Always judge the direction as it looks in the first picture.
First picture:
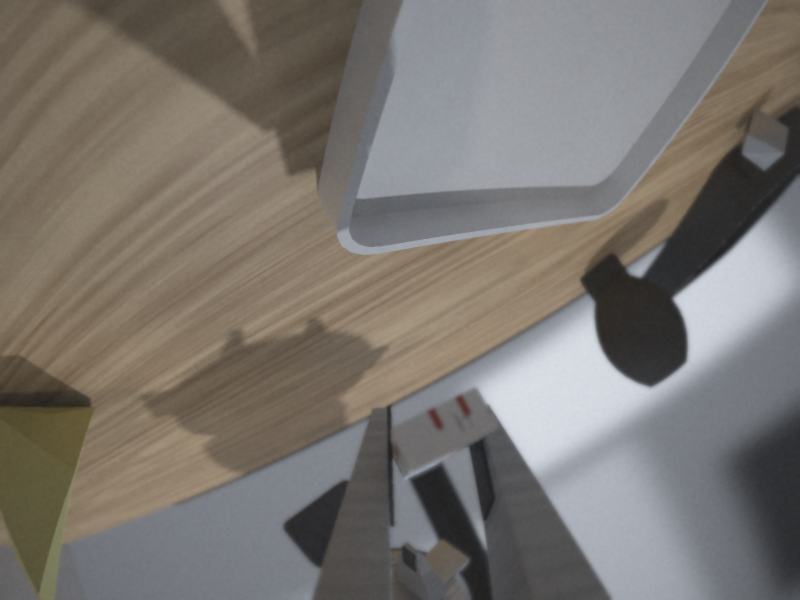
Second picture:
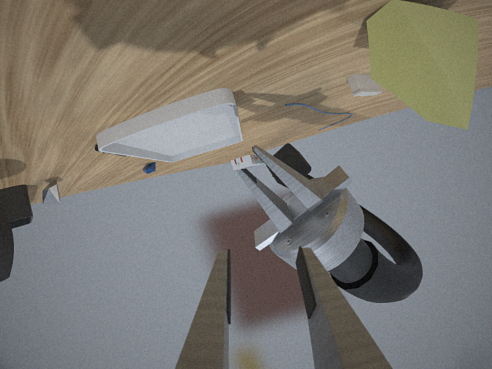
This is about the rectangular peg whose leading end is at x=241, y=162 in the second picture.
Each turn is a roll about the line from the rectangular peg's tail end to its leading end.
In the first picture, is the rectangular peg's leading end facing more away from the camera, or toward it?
away
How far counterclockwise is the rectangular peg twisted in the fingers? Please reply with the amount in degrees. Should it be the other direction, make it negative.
+24
